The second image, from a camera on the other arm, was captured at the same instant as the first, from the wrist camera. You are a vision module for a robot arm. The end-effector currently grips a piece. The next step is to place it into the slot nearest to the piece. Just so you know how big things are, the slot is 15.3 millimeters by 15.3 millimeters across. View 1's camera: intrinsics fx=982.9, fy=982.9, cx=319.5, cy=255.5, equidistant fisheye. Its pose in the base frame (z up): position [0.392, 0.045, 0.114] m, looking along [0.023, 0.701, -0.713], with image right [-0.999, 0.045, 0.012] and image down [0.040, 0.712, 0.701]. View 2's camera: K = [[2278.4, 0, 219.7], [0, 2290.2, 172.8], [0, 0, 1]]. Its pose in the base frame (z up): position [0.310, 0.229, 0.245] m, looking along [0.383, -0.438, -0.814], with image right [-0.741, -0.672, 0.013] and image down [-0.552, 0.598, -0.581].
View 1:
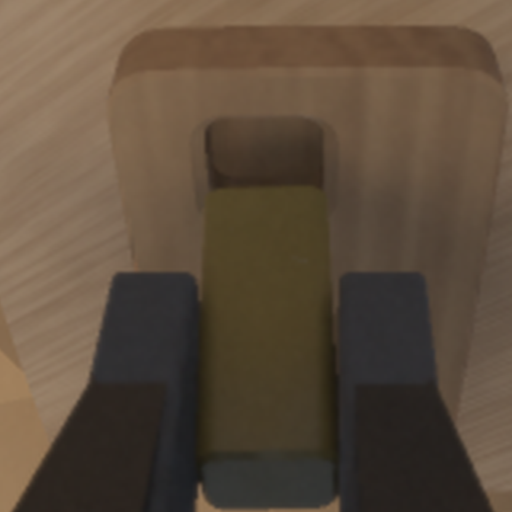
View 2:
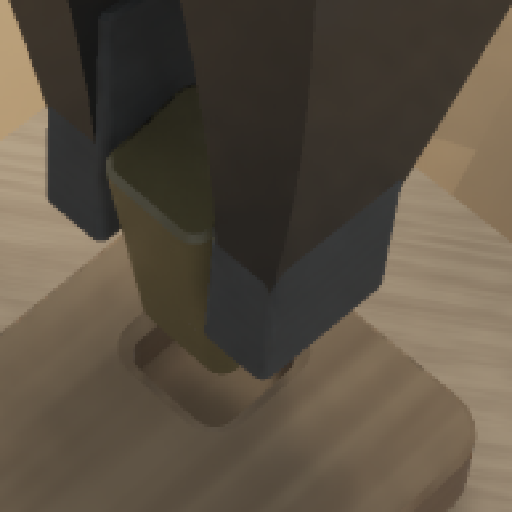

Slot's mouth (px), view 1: [265, 173]
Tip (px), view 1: [267, 221]
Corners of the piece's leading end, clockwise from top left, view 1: [209, 188], [320, 185], [320, 251], [218, 254]
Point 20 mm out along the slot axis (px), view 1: [260, 286]
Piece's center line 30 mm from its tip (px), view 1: [269, 449]
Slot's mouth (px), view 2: [214, 347]
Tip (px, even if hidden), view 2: [222, 302]
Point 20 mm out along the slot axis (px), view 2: [216, 252]
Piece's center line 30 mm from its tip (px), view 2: [198, 178]
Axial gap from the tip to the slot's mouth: 9.7 mm
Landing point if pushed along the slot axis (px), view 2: [221, 347]
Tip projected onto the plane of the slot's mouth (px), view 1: [269, 170]
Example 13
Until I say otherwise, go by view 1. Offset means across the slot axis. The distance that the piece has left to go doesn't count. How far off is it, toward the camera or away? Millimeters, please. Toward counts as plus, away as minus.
+0.6 mm
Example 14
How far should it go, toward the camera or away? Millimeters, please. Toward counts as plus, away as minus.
-0.6 mm
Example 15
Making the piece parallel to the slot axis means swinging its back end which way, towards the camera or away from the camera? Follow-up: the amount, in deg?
Towards, 9 degrees
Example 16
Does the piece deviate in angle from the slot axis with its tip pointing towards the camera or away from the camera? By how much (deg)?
Towards, 9 degrees
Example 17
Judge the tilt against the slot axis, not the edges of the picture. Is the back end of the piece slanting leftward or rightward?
It slants rightward.
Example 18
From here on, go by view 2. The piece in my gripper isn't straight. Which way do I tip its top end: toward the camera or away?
Away from the camera.
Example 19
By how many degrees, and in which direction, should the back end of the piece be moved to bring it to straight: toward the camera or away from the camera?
8°, away from the camera
